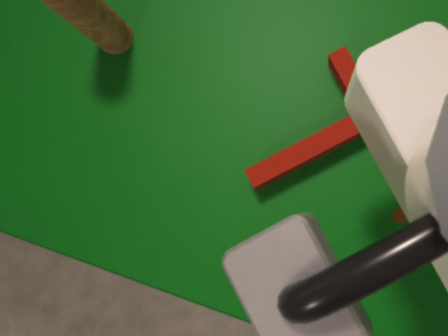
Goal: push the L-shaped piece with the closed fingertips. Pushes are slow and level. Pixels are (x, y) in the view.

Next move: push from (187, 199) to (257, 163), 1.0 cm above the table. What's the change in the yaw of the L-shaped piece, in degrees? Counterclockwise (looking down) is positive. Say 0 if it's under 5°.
0
